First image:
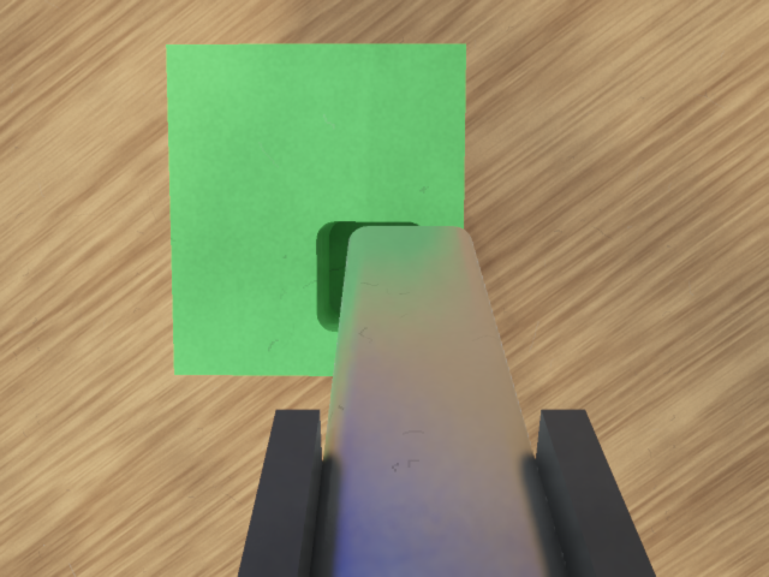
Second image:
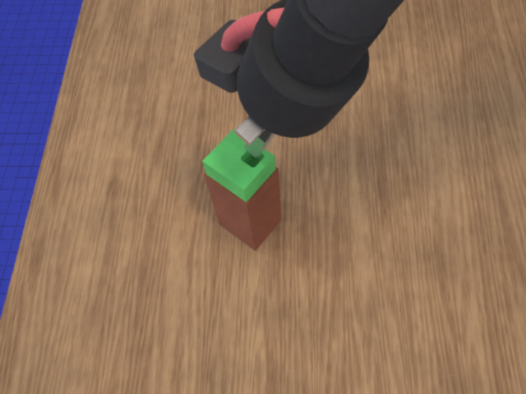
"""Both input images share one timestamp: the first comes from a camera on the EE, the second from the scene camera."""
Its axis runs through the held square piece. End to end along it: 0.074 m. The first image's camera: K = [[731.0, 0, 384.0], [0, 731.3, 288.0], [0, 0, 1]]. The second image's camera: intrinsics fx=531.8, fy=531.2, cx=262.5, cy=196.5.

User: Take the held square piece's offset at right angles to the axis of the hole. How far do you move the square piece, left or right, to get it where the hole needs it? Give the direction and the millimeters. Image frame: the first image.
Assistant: 5.8 mm left
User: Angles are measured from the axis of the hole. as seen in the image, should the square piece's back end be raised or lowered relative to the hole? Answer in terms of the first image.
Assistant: it should be raised.
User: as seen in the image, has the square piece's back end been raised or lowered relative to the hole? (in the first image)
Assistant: it's been lowered.
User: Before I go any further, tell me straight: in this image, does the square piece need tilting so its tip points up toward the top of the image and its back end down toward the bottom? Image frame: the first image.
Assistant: No
